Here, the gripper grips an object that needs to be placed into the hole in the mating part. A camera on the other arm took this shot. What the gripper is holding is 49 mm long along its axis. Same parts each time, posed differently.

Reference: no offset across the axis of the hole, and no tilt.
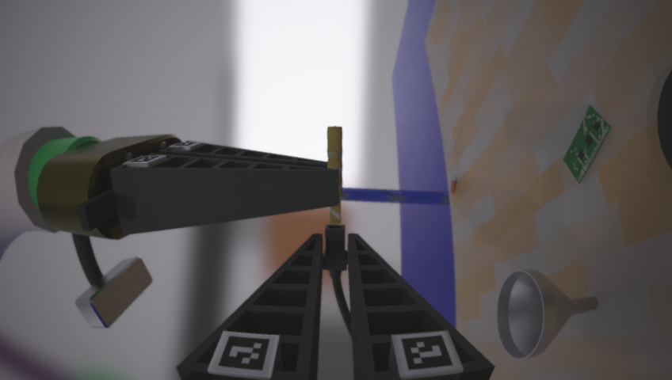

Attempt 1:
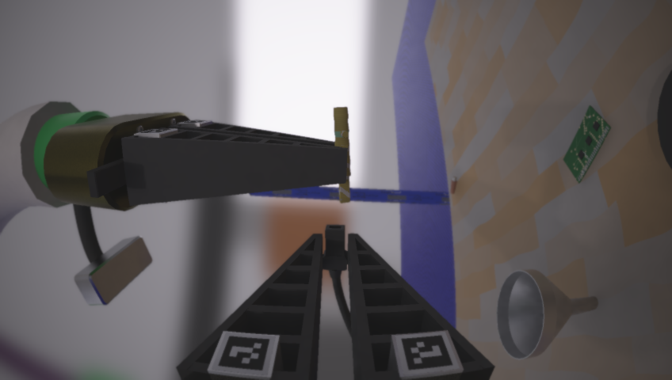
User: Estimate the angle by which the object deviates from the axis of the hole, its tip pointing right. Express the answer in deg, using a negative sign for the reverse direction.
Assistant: 2.6

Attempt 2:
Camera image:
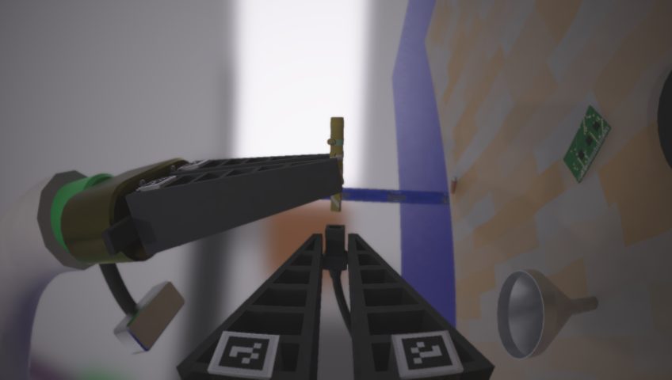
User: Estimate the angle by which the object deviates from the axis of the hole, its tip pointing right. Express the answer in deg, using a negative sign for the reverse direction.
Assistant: -1.2

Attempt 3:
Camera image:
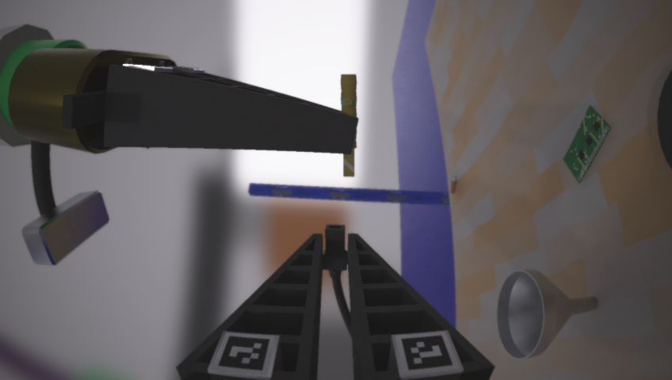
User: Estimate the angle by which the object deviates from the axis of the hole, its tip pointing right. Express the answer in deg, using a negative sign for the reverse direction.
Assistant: 0.2

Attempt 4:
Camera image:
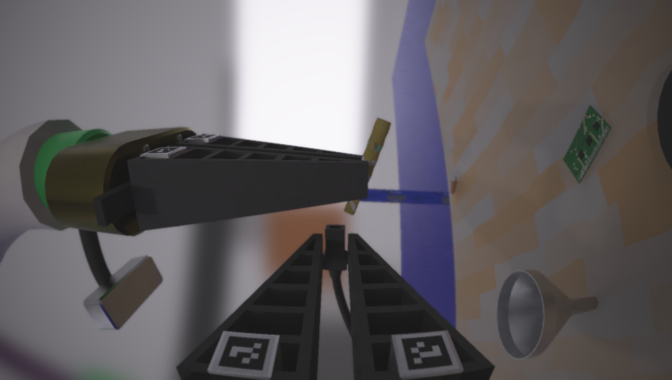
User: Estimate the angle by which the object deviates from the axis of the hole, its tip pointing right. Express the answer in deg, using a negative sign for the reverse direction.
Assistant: -19.4

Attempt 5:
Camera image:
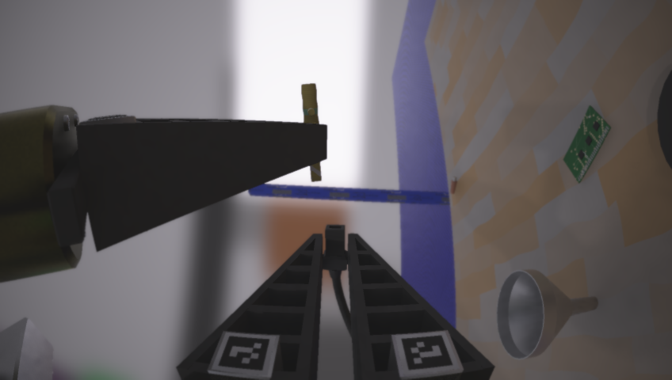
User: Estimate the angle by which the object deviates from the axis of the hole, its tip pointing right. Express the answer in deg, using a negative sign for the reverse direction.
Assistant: 3.3

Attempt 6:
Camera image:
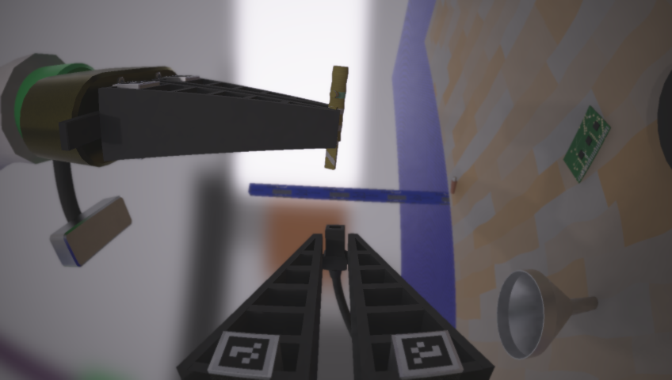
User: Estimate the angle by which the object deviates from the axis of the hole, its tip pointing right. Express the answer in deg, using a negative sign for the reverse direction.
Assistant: -6.4
